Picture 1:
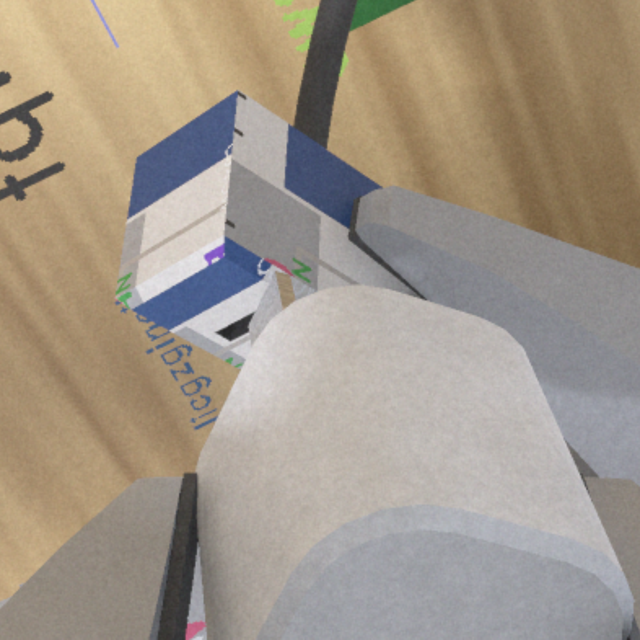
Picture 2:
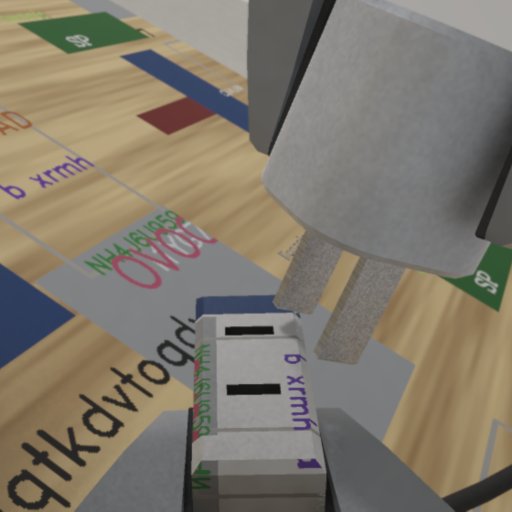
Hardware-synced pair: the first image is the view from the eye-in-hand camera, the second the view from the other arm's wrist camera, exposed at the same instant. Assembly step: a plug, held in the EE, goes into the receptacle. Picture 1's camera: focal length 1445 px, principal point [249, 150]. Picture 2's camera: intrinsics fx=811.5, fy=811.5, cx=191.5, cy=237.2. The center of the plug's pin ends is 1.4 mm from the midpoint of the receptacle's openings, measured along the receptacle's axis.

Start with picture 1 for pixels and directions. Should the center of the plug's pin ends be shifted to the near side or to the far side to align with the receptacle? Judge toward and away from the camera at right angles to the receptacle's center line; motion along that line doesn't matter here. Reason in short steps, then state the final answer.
Picture 1: tip at [331, 317], receptacle at [294, 351]
Picture 2: tip at [311, 333], receptacle at [251, 358]
Let g be the gap along the axis, d the offset away from picture 1's camera, and s the offset to the right in picture 1
s ≈ 3.4 mm
In picture 1 it looks -3.3 mm out along the axis: 0.85 g + 0.52 d - 0.01 s = -3.3
In picture 2 it looks 3.4 mm out along the axis: 0.79 g - 0.44 d - 0.43 s = 3.4
Solving: g = 1.4 mm, d = -8.6 mm
Answer: far side
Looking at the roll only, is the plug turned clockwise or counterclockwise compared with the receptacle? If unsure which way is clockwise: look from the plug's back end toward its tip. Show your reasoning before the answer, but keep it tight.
Across its tip, its midline runs from [261, 296] to [400, 338]
Matched to the receptacle, that would run from [276, 275] to [385, 357]
So it's rolled about 20° counterclockwise
Answer: counterclockwise
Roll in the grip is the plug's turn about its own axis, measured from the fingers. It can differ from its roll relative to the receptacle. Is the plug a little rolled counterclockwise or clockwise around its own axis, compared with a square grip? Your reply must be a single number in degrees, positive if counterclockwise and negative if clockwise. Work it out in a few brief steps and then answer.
Across its tip, its midline runs from [261, 296] to [400, 338]
Square in the fingers, that would run from [255, 323] to [408, 311]
So it's rolled about 25° clockwise
Answer: -25
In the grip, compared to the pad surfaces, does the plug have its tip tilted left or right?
left
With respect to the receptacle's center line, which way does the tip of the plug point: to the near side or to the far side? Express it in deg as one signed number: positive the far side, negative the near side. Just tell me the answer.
23
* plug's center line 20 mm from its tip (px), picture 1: [367, 458]
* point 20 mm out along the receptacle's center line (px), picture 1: [283, 545]
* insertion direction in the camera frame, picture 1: [0.07, -0.77, 0.63]
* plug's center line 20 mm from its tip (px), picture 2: [374, 204]
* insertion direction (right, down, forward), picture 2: [0.04, 0.87, 0.49]
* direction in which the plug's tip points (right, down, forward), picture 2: [-0.36, 0.88, 0.32]
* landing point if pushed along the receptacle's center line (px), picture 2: [311, 341]
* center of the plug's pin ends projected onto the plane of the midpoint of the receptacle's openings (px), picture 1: [332, 304]
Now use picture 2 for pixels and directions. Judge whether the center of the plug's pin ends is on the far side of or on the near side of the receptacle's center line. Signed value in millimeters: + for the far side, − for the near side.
4.2
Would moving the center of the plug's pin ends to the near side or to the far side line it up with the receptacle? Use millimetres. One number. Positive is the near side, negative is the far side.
4.2
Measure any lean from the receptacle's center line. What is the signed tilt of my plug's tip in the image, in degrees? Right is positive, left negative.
-22°
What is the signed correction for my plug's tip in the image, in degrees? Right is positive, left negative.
22°
